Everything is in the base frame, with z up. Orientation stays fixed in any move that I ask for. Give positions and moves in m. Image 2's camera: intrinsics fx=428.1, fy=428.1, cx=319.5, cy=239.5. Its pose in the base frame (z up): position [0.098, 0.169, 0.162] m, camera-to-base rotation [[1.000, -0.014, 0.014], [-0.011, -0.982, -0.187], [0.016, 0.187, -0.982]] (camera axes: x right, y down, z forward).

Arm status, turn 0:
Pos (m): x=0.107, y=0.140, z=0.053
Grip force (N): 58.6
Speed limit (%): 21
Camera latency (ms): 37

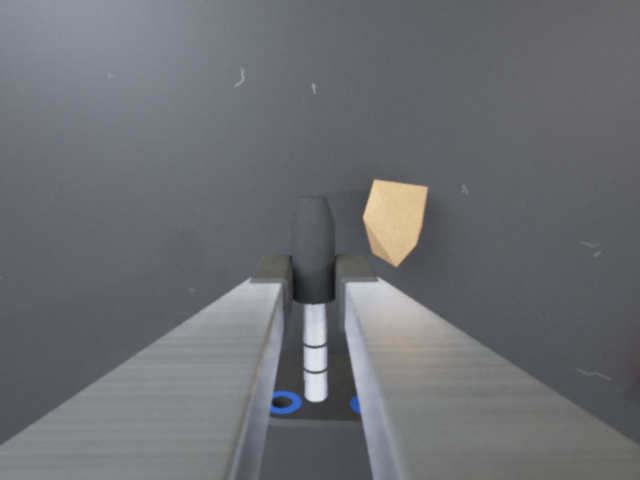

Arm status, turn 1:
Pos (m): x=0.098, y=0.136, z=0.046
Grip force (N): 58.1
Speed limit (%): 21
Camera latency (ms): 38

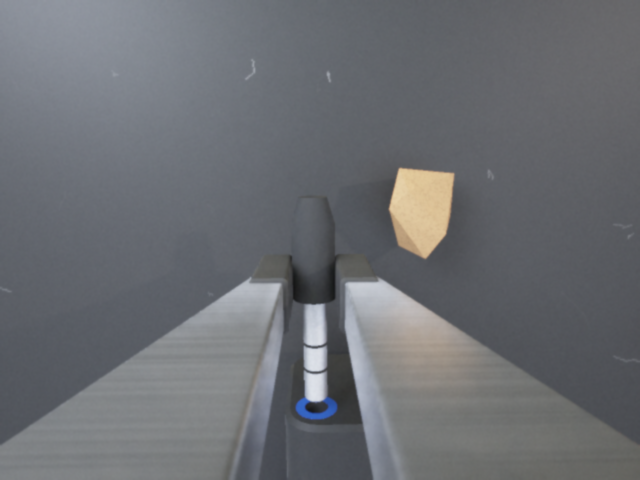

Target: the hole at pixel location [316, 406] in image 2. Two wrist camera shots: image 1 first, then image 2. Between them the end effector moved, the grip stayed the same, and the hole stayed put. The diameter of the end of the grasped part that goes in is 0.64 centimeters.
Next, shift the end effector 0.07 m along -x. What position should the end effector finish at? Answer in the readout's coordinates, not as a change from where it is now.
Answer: x=0.028, y=0.136, z=0.046

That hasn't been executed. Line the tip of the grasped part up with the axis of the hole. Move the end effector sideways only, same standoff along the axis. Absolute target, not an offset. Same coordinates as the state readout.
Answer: x=0.098, y=0.136, z=0.044

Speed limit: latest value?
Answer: 21%
